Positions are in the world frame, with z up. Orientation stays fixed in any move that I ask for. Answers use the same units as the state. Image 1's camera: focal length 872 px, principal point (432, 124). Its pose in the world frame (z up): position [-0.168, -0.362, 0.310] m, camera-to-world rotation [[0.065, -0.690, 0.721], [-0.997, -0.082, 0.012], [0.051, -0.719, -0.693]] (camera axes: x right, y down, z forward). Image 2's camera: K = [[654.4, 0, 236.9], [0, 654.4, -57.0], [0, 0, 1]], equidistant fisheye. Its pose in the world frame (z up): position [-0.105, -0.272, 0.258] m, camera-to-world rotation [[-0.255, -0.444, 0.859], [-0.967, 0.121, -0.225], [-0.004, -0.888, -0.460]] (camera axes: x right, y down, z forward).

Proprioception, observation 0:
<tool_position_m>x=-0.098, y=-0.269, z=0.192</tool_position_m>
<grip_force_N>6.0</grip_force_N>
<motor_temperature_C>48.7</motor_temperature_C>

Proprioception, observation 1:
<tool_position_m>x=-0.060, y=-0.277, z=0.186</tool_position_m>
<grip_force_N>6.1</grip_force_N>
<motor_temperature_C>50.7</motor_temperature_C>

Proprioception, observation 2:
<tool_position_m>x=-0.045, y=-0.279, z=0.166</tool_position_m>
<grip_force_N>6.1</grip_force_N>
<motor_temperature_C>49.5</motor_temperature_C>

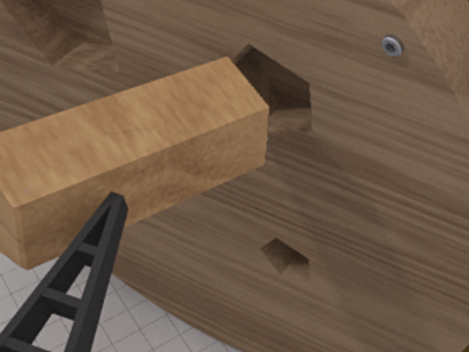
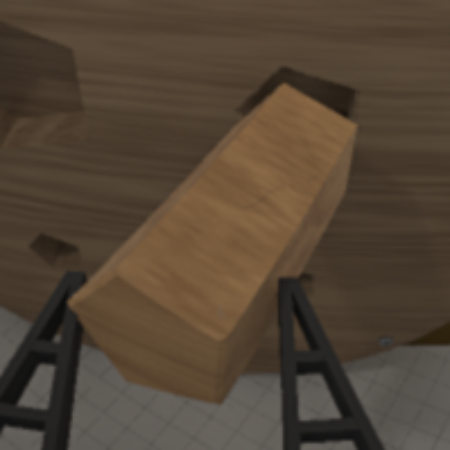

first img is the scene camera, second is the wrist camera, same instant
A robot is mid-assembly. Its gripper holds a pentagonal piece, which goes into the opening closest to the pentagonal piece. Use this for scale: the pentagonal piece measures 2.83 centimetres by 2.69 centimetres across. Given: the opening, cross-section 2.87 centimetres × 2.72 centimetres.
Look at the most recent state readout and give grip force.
6.1 N
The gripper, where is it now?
x=-0.045, y=-0.279, z=0.166
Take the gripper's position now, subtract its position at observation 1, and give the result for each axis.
x=0.015, y=-0.002, z=-0.020
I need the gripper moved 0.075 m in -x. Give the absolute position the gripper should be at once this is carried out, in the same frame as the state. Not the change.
x=-0.120, y=-0.279, z=0.166
